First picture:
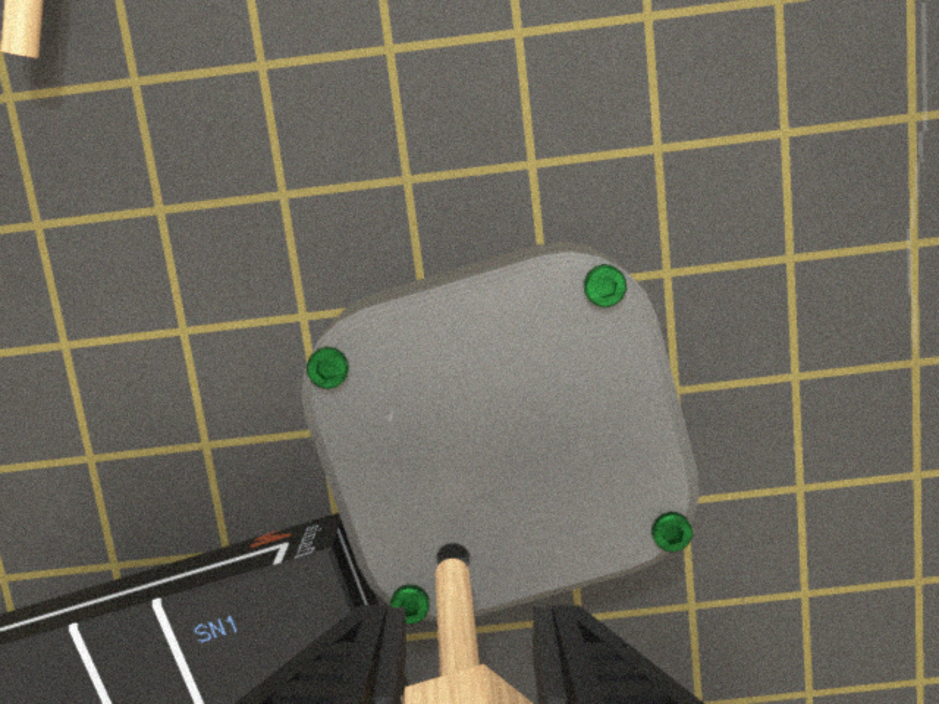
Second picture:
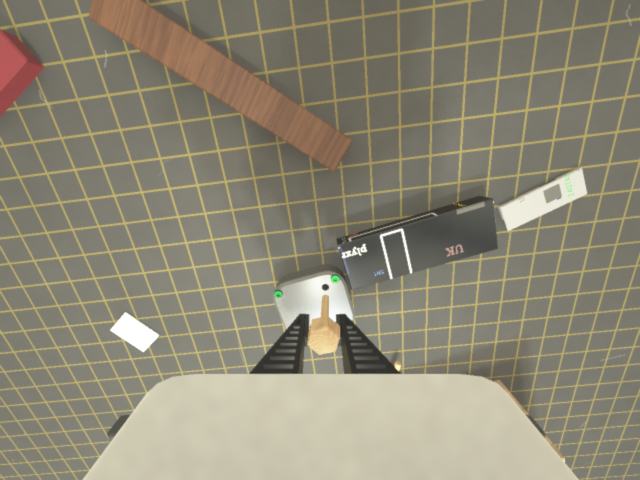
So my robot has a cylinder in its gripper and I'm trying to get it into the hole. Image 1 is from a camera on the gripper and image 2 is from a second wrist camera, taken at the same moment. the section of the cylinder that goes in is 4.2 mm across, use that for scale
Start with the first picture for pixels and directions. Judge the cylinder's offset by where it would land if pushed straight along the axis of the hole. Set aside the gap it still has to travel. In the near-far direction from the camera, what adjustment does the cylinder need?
Move it farther from the camera.
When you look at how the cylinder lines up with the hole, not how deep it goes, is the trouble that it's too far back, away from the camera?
No
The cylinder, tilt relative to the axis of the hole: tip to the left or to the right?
left
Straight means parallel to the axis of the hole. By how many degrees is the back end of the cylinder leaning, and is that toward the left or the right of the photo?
3°, toward the right.
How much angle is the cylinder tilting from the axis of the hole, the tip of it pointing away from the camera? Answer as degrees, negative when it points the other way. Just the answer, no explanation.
-2
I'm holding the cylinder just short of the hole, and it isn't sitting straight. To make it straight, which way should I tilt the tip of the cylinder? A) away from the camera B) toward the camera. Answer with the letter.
A
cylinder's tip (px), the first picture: (452, 574)
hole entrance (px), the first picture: (452, 559)
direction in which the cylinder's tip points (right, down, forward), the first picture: [-0.06, -0.27, 0.96]
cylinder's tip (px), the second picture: (325, 297)
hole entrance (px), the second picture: (325, 287)
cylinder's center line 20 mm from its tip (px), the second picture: (324, 317)
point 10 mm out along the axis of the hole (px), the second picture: (325, 295)
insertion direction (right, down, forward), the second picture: [0.00, -0.32, 0.95]
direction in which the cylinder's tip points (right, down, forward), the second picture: [0.06, -0.27, 0.96]
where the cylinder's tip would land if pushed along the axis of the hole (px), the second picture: (325, 290)
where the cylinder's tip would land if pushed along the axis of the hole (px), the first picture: (453, 544)
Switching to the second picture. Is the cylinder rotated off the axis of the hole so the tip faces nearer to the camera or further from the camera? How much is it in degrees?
3° further
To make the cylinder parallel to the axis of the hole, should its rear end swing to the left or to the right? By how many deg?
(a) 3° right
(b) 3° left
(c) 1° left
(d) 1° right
a
